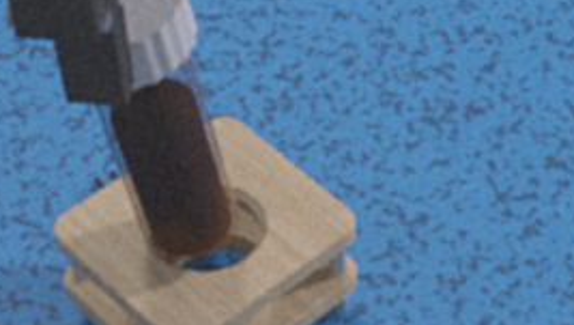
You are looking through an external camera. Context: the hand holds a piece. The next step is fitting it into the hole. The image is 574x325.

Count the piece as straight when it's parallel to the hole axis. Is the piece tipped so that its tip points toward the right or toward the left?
Its tip points toward the right.
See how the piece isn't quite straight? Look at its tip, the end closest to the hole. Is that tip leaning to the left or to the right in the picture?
Right
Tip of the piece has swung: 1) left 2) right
2
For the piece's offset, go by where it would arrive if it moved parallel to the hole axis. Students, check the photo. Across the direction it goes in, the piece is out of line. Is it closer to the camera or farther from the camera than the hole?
Closer
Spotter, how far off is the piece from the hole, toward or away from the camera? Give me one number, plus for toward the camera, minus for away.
+2.7 mm
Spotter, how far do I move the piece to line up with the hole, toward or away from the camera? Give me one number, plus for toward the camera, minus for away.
-2.7 mm
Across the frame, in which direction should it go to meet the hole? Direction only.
right
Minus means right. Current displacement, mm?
4.3 mm
